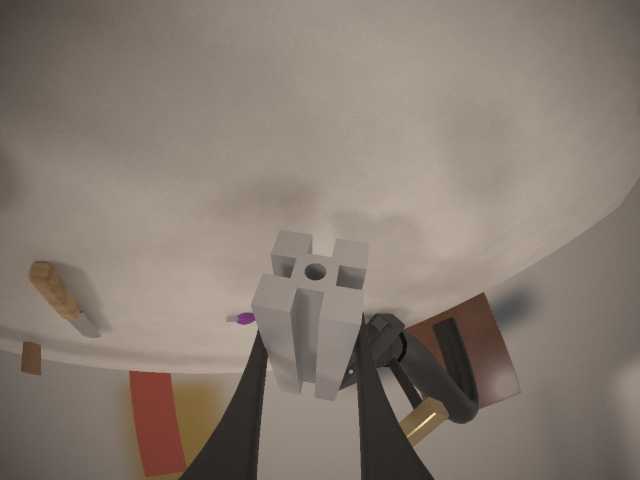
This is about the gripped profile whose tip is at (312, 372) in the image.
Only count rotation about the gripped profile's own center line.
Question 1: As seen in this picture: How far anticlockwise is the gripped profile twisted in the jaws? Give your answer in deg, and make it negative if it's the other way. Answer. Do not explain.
-10.0
